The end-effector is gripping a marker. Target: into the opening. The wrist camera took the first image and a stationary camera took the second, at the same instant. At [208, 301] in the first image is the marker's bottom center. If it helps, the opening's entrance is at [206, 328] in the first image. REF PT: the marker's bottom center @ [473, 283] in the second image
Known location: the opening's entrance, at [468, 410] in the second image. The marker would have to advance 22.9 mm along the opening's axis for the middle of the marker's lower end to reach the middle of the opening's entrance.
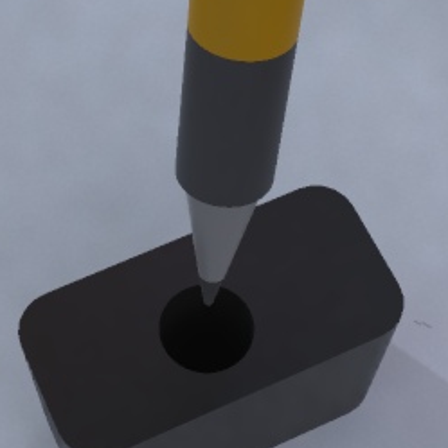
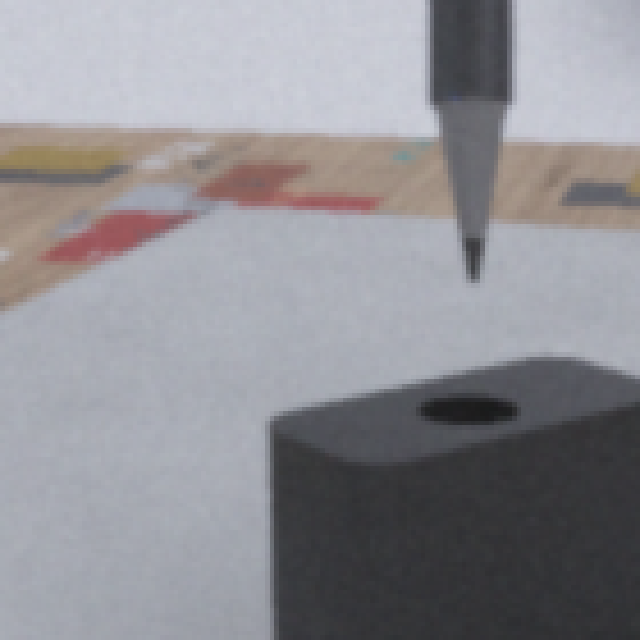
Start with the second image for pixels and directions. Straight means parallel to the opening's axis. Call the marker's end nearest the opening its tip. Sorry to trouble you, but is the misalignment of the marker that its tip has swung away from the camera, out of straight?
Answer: No

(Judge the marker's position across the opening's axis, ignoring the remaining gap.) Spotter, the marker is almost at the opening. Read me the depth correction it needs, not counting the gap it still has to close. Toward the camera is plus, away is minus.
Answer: -4.1 mm

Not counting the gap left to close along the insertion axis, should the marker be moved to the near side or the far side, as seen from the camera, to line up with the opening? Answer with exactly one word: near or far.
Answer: far

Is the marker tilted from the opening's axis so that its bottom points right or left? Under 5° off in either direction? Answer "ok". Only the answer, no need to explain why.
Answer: ok
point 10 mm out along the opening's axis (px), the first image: [207, 307]
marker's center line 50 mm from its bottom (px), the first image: [238, 62]
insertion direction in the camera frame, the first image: [0.00, 0.42, 0.91]
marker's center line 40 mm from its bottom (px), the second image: [470, 43]
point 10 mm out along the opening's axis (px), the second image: [468, 352]
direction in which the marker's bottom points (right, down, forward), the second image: [0.01, 0.99, -0.11]
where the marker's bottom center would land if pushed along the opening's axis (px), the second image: [473, 417]
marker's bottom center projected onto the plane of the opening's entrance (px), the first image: [205, 349]

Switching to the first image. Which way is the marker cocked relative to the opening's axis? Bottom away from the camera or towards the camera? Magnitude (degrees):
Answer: towards, 18°

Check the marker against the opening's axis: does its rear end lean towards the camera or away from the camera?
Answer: away
